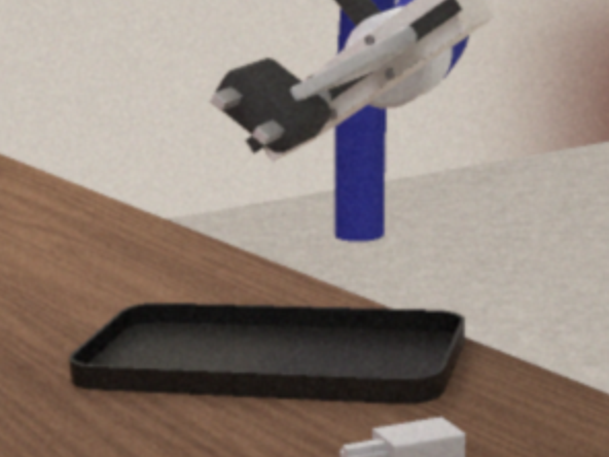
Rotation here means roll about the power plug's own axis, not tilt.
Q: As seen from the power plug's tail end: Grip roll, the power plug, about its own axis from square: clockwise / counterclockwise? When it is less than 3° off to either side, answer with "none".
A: clockwise
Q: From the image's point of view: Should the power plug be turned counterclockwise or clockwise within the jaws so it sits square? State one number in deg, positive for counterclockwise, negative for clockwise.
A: -21
